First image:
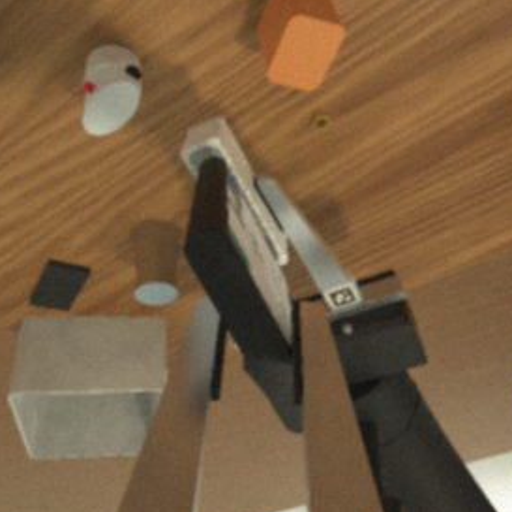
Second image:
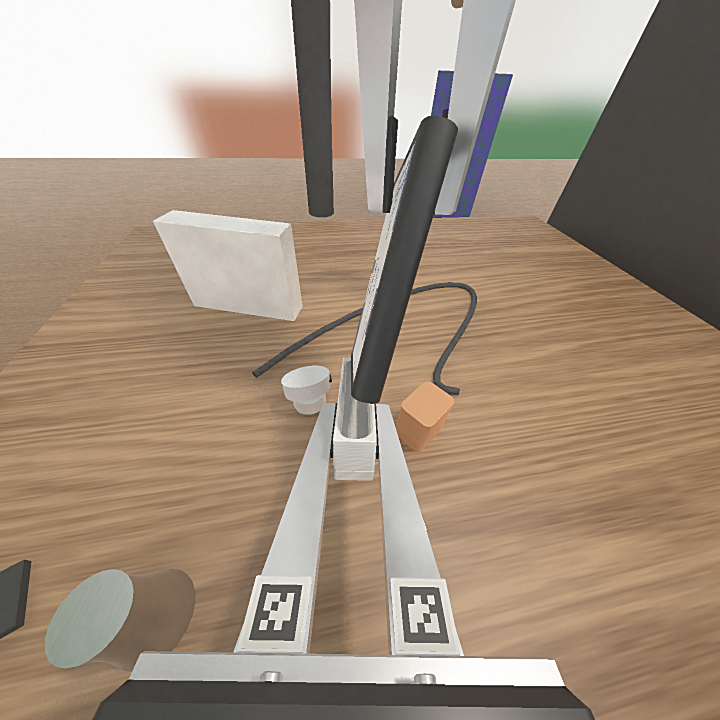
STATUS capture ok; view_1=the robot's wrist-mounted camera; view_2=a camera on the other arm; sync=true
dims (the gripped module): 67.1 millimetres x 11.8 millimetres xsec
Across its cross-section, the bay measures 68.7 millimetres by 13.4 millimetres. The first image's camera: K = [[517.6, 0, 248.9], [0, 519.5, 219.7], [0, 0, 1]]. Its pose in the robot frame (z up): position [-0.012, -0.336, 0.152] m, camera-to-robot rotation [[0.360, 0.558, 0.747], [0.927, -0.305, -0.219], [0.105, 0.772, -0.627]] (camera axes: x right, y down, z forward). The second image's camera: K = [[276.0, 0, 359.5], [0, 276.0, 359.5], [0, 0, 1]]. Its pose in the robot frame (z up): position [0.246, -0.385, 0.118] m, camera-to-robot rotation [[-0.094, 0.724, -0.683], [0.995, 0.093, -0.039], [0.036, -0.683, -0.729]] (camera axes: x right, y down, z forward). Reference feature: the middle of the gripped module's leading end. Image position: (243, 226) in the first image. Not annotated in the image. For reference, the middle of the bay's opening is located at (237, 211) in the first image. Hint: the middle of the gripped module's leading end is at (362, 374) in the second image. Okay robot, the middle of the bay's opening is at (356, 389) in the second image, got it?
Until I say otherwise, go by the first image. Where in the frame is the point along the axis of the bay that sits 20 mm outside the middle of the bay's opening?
(234, 238)

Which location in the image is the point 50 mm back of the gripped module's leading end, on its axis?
(249, 272)

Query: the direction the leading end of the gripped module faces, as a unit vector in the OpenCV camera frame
[-0.05, -0.30, 0.95]

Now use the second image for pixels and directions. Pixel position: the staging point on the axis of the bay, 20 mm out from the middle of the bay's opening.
(357, 355)

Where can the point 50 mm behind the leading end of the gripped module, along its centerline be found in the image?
(389, 272)

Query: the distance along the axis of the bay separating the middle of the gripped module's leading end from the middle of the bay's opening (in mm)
10 mm

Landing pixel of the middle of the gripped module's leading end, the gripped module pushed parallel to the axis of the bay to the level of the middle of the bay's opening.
(361, 392)

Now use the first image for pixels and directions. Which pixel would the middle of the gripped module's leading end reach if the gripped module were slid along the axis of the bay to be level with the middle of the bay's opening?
(244, 212)

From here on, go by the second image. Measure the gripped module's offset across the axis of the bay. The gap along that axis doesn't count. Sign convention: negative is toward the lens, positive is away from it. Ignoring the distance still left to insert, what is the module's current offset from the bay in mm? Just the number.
-2

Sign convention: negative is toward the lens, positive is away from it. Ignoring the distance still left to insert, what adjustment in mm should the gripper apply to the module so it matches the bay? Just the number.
2

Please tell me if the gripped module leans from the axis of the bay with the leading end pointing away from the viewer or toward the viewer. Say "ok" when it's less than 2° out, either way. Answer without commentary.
toward

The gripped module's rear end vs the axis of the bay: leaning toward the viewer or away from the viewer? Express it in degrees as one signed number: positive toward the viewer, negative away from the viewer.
-13

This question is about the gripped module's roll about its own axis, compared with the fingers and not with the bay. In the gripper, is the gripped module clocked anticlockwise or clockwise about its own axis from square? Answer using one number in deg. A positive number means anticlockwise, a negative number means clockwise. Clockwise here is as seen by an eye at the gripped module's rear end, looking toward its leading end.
29

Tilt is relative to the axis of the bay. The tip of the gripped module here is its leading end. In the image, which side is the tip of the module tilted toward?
Left

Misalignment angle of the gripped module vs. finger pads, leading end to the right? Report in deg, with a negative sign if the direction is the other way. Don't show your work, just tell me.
-5

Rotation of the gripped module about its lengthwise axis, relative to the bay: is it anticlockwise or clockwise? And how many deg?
0°
